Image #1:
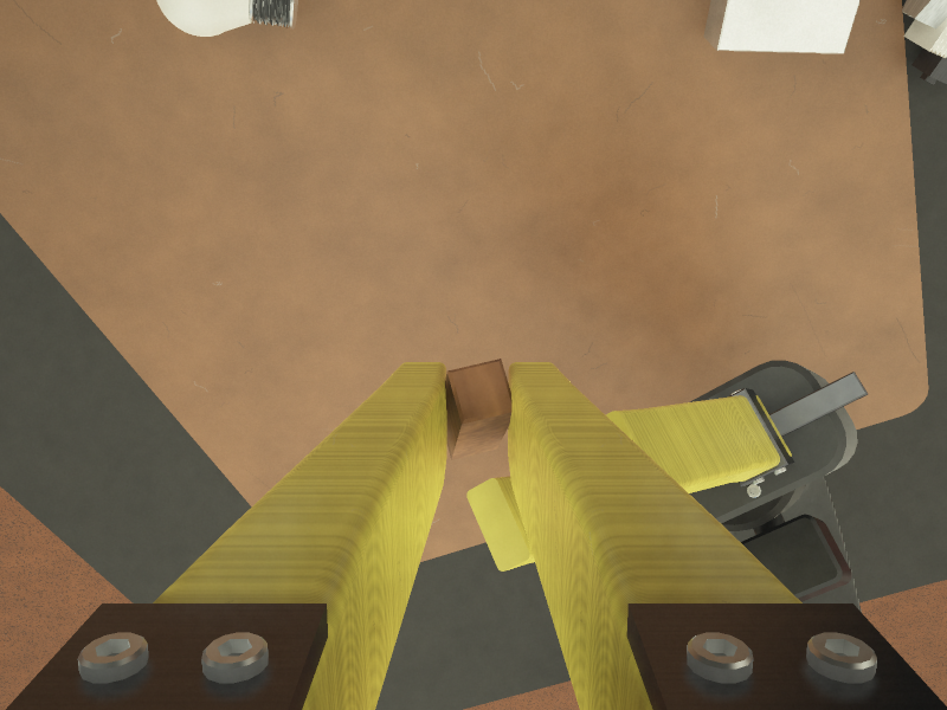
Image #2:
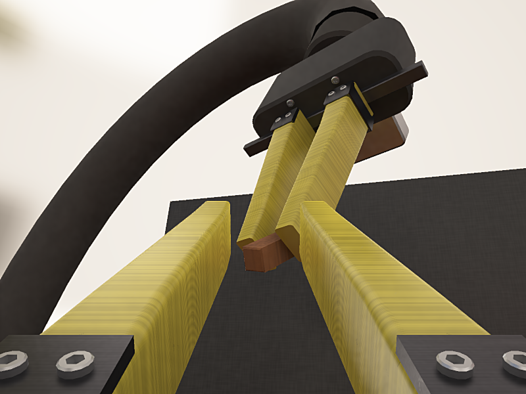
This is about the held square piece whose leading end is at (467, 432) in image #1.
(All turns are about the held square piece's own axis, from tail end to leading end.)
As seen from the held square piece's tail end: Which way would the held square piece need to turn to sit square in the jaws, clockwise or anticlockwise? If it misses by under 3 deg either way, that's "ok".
Clockwise

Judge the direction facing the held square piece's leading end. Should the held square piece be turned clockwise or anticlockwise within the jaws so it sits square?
Anticlockwise

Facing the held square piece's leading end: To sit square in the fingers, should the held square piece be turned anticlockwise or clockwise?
Anticlockwise
